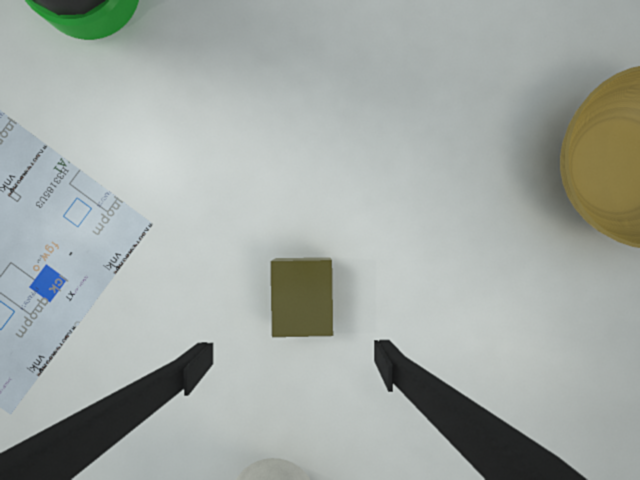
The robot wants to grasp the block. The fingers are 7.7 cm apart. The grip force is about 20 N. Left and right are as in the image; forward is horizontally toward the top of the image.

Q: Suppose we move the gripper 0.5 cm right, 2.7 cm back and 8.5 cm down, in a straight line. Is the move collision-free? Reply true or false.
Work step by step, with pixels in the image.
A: Path of the gripper's tip: (294, 351) to (308, 341)
Height above the table: 11.8 cm to 3.3 cm
Nothing is in the way.
Answer: true
